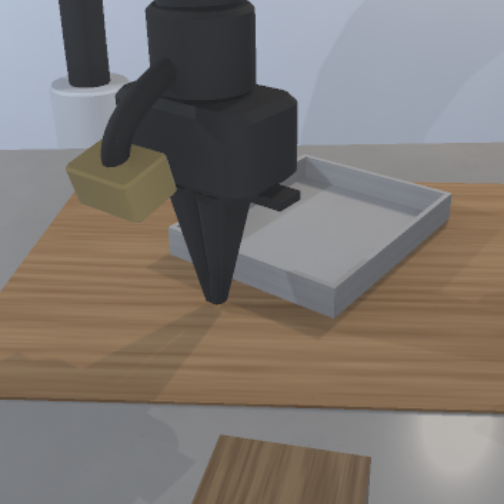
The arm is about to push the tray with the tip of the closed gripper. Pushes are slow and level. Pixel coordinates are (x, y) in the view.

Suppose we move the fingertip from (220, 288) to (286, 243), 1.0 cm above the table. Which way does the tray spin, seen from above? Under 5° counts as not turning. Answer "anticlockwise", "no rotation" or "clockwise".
no rotation
